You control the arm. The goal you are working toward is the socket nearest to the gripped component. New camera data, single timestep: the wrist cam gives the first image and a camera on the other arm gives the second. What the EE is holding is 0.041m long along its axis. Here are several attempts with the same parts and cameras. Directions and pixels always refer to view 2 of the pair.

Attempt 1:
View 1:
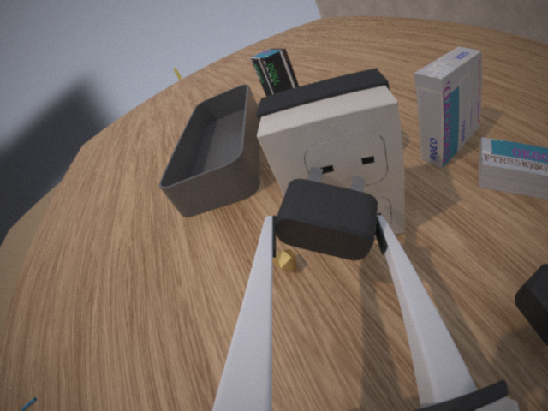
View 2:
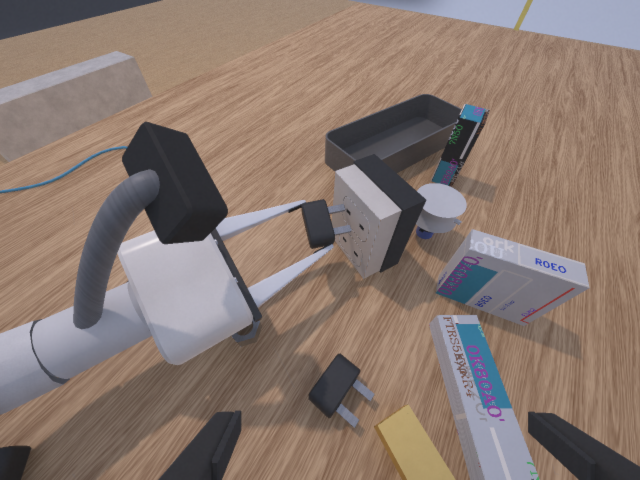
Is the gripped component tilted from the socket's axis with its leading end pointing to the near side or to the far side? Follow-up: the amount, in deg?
Near side, 11°
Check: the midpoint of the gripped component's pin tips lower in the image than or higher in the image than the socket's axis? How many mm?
Higher, 4 mm
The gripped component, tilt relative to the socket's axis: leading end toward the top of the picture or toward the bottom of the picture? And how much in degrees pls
Down, 11°
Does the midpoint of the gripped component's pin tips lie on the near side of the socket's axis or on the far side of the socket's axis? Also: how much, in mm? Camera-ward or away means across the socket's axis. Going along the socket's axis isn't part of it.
Far side, 5 mm
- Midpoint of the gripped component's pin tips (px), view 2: [347, 217]
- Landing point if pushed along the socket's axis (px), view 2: [351, 216]

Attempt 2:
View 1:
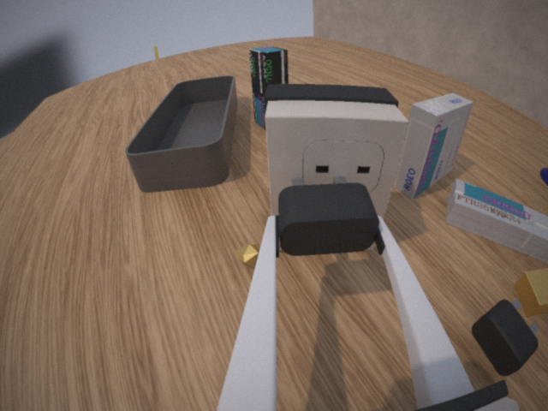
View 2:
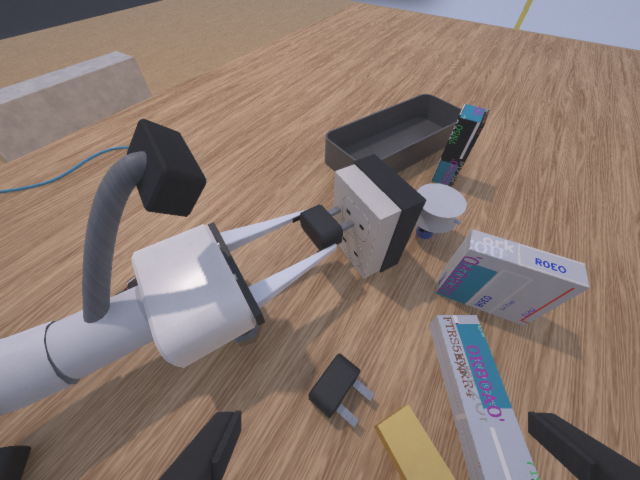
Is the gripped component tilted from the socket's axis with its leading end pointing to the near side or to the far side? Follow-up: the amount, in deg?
Far side, 2°
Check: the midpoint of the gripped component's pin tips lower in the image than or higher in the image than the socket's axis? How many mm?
Higher, 7 mm
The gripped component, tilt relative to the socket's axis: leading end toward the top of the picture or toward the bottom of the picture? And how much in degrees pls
Up, 2°
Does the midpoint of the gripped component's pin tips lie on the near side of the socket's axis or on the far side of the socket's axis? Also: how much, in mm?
Far side, 12 mm
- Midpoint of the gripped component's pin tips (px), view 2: [345, 215]
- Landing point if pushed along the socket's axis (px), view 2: [346, 215]

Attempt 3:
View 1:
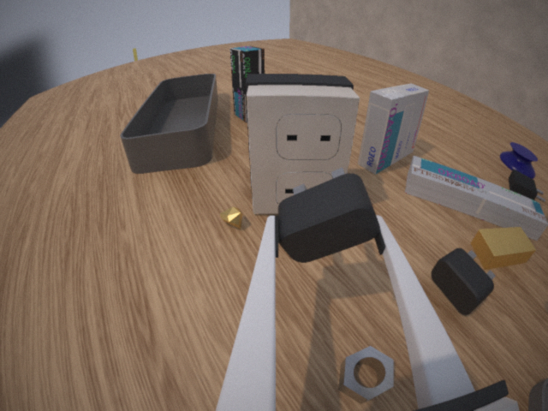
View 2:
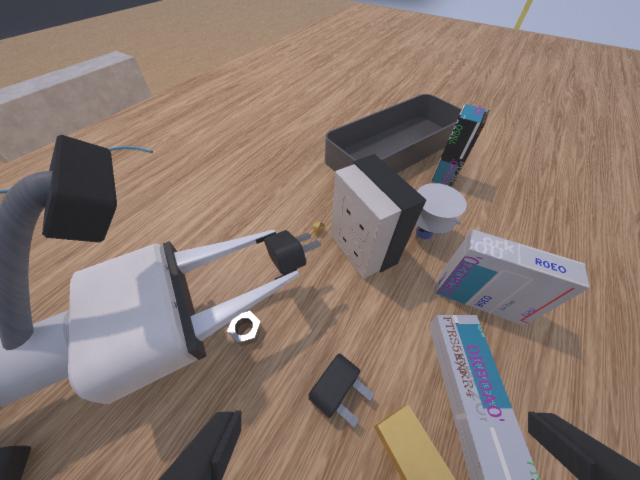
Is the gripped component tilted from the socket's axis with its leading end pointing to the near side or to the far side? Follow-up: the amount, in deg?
Near side, 1°
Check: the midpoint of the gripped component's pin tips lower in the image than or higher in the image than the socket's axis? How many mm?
Lower, 1 mm
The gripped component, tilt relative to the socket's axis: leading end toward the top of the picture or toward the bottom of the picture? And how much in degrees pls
Down, 1°
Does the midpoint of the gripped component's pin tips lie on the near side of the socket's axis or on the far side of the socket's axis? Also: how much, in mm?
Far side, 2 mm
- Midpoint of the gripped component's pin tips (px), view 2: [314, 238]
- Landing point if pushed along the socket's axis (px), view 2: [354, 221]

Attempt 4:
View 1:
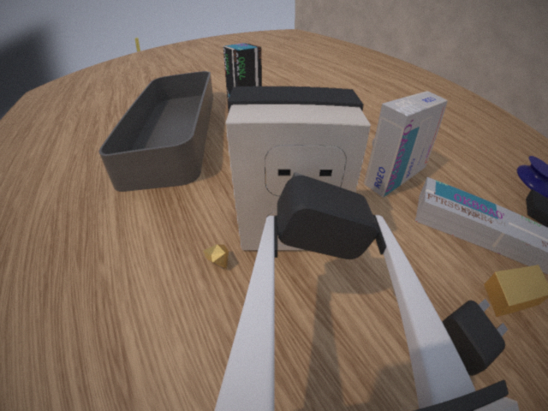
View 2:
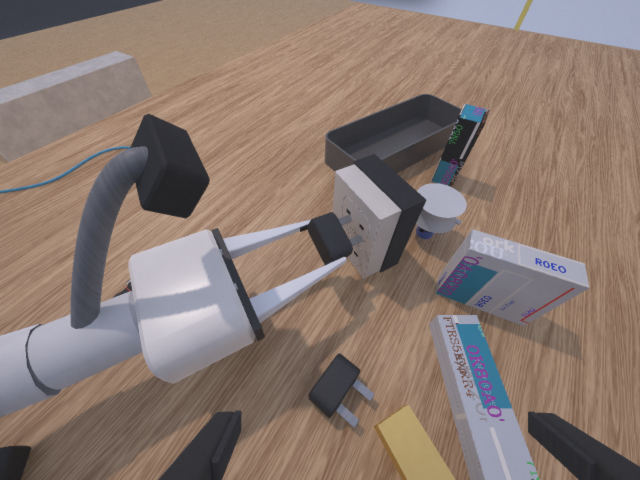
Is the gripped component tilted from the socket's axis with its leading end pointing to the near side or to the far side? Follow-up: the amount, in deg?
Far side, 5°
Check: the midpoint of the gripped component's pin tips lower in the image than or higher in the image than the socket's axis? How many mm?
Lower, 8 mm
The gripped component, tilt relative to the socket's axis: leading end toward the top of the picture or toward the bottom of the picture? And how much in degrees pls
Down, 2°
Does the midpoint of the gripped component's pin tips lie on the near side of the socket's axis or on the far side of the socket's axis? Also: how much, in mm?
0 mm
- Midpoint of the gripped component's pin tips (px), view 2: [355, 228]
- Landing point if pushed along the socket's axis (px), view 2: [358, 227]

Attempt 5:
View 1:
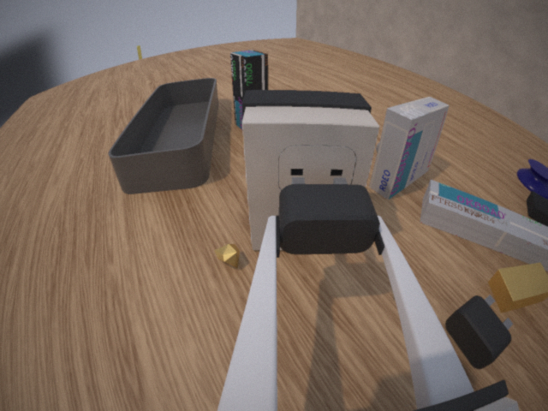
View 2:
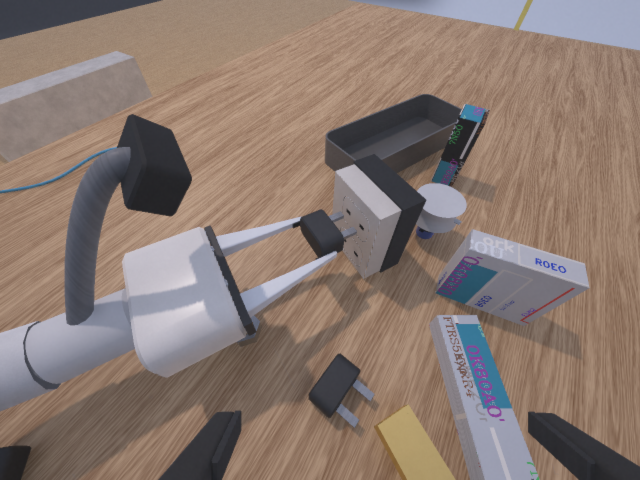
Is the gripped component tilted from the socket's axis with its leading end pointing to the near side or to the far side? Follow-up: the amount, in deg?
0°
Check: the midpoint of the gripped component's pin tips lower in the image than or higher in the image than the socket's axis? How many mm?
0 mm
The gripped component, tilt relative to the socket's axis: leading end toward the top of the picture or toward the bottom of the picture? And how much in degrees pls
0°
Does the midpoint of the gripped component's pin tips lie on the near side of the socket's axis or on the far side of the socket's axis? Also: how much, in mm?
0 mm
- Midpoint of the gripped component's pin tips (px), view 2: [348, 222]
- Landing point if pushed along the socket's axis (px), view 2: [354, 219]

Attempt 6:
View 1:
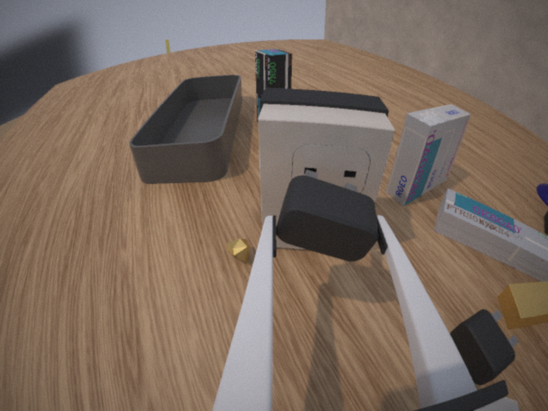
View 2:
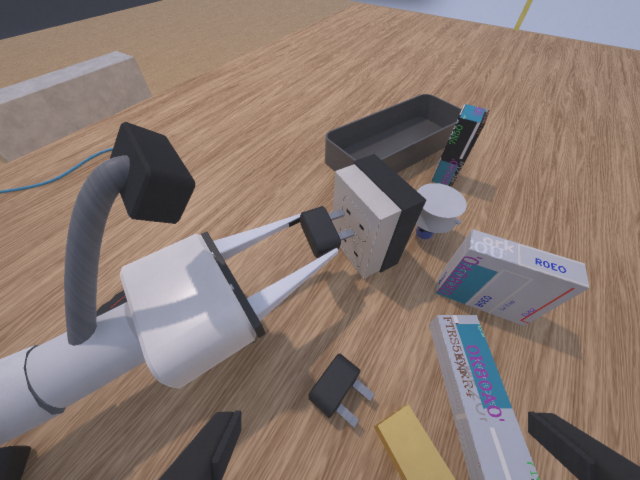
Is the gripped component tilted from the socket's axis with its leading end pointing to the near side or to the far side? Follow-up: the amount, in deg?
Near side, 4°
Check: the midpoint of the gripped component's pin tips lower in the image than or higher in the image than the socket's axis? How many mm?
0 mm
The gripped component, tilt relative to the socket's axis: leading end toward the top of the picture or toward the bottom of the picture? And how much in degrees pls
Down, 4°
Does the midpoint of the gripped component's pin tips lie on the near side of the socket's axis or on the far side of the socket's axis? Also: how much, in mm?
0 mm
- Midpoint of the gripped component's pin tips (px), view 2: [348, 222]
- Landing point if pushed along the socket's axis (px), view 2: [354, 219]
